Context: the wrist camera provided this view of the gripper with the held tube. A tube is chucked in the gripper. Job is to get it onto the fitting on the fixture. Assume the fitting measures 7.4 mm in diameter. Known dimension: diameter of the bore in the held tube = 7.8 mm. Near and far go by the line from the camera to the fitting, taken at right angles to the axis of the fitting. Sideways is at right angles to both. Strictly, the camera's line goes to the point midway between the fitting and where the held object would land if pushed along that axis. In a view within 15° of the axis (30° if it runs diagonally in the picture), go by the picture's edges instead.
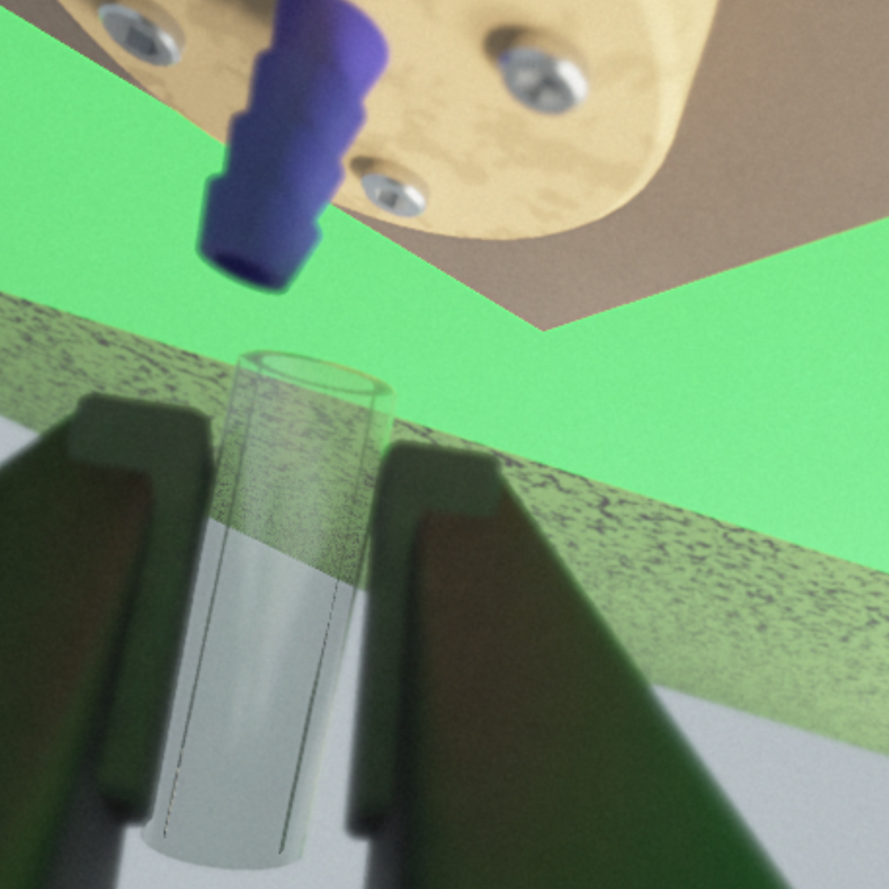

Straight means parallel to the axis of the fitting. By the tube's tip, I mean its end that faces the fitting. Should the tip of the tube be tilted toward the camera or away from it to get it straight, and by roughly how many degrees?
Away from the camera, 4°

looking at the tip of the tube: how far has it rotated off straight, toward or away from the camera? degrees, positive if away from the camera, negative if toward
-4°

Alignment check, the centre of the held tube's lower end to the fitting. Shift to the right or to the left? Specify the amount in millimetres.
left, 6.6 mm

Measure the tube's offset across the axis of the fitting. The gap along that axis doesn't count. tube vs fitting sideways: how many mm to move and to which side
6.6 mm, left

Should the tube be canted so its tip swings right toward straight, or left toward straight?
Right

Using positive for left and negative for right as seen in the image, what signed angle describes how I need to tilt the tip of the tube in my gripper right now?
-9°

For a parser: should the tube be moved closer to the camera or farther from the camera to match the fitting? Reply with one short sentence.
It should be moved closer to the camera.
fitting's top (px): [242, 269]
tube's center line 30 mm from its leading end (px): [230, 812]
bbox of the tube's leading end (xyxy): [239, 348, 398, 396]
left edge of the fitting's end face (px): [194, 247]
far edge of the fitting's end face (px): [239, 284]
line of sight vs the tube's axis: 80°
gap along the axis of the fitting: 2.8 mm
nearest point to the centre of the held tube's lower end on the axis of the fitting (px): [225, 312]
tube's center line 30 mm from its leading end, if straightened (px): [159, 809]
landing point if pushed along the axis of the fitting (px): [334, 335]
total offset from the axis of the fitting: 8.0 mm
